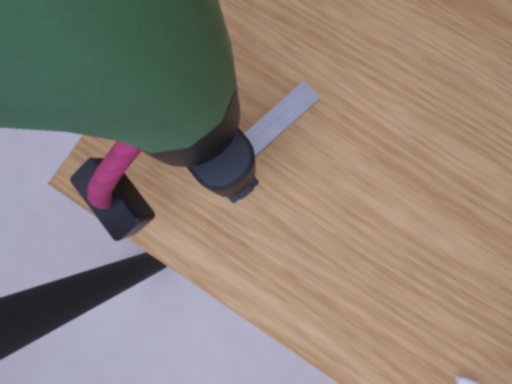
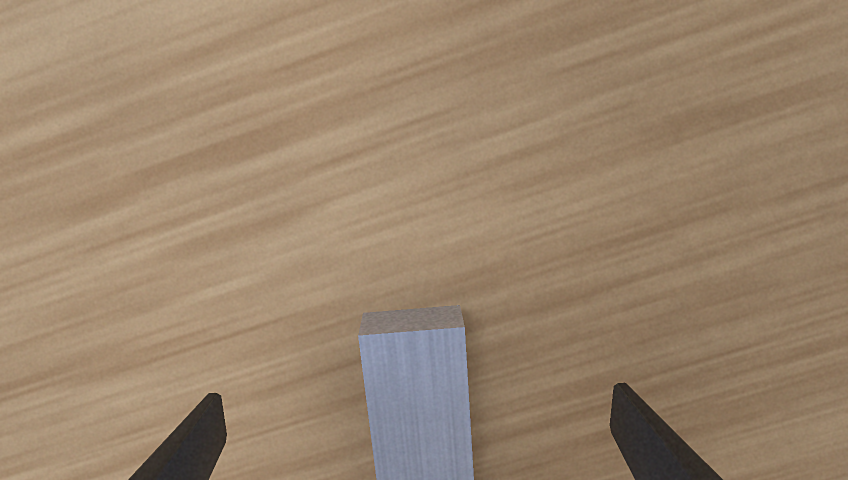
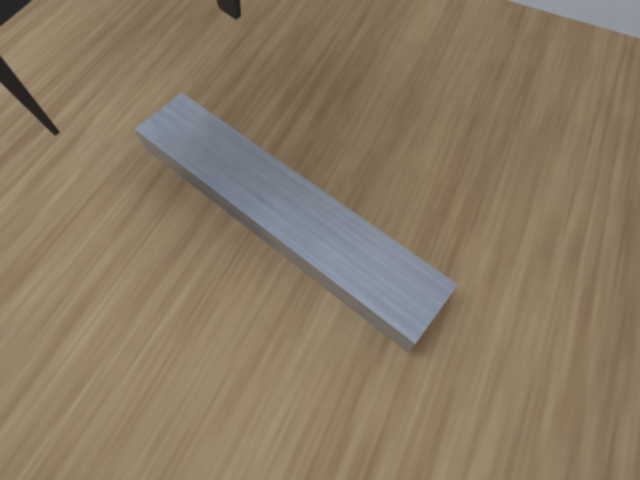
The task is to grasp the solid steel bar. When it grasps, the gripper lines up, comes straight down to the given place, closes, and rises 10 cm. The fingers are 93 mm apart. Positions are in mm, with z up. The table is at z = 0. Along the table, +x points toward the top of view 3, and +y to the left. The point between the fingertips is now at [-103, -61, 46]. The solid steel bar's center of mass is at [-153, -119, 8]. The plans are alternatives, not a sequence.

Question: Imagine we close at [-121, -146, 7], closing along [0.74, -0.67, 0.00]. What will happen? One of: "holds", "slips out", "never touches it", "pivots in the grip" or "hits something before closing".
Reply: hits something before closing

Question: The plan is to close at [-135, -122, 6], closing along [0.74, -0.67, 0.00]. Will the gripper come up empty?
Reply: No

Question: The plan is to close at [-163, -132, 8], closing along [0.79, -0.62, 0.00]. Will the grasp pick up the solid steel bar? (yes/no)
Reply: yes

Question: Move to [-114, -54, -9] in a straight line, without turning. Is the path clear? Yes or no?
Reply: No

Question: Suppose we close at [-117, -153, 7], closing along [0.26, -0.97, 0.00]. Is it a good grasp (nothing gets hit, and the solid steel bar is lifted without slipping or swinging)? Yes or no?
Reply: No

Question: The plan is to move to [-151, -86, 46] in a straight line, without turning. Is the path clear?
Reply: Yes.

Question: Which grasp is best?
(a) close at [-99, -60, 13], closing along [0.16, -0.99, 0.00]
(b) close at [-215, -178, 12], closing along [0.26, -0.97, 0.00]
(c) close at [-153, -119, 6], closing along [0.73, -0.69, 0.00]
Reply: (c)

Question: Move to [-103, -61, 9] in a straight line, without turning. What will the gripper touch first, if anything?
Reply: Nothing

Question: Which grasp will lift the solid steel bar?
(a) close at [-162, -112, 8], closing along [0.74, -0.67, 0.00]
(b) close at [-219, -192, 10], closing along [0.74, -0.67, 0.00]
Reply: (a)

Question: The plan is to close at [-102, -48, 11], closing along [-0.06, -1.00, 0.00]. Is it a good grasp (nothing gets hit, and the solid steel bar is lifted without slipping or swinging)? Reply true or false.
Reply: false
